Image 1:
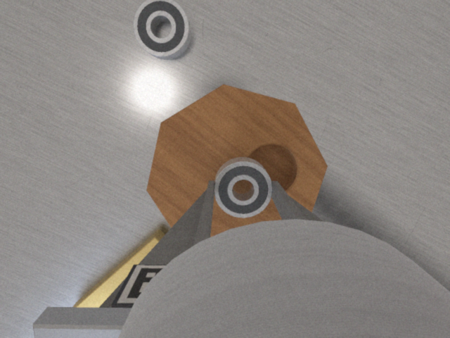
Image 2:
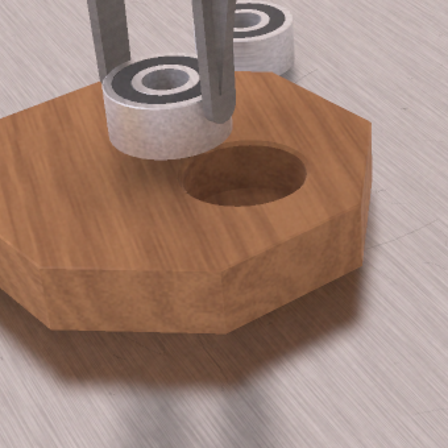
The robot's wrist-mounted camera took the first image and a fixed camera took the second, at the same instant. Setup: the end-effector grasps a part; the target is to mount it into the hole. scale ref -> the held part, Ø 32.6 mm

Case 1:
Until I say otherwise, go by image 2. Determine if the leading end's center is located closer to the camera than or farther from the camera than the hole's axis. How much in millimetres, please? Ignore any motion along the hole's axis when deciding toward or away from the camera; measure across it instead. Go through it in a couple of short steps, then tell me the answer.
Image 2: leading end at (170, 129), hole at (243, 172)
Image 1: leading end at (241, 183), hole at (271, 170)
Let g be the gap along the axis, d the offset away from image 2's camera, and s the offset to the right in image 2
s ≈ -18.1 mm
In image 2 it looks 12.4 mm out along the axis: 0.87 g + 0.49 d + 0.01 s = 12.4
In image 1 it looks -3.5 mm out along the axis: 0.26 g - 0.96 d - 0.1 s = -3.5
Solving: g = 9.8 mm, d = 8.2 mm
Answer: farther, 8.2 mm

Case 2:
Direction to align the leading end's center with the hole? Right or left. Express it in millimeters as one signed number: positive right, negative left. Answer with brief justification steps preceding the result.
Leading end at (170, 129), hole at (243, 172)
Gap along the axis ≈ 10.0 mm
Pushed straight in, it lands at (174, 163)
Its miss has a component of 68.3 px left
Scale that way ≈ 3.77 px/mm
Offset = 68.3 / 3.77 = 18.1 mm
Answer: 18.1

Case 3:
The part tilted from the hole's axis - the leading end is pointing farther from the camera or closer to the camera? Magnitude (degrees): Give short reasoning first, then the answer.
Leading end at (170, 129)
10 mm back along its center line: (167, 94)
If it were straight, that would be at (167, 94)
The difference has a component of 0.0 px closer to the camera
At about 1.74 px/mm, that's 0.0 / 1.74 = 0.0 mm
Its rear end leans asin(0.0 / 10) = 0° that way
Answer: 0 degrees

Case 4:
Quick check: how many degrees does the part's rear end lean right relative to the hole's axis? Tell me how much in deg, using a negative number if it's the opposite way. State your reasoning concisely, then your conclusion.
Leading end at (170, 129)
10 mm back along its center line: (167, 94)
If it were straight, that would be at (167, 94)
The difference has a component of 0.0 px right
At about 3.88 px/mm, that's 0.0 / 3.88 = 0.0 mm
Its rear end leans asin(0.0 / 10) = 0° that way
Answer: 0
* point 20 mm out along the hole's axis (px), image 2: (238, 102)
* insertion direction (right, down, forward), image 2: [0.05, 0.78, 0.62]
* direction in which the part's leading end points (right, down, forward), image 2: [0.05, 0.78, 0.62]
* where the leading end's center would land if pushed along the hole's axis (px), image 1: (240, 179)
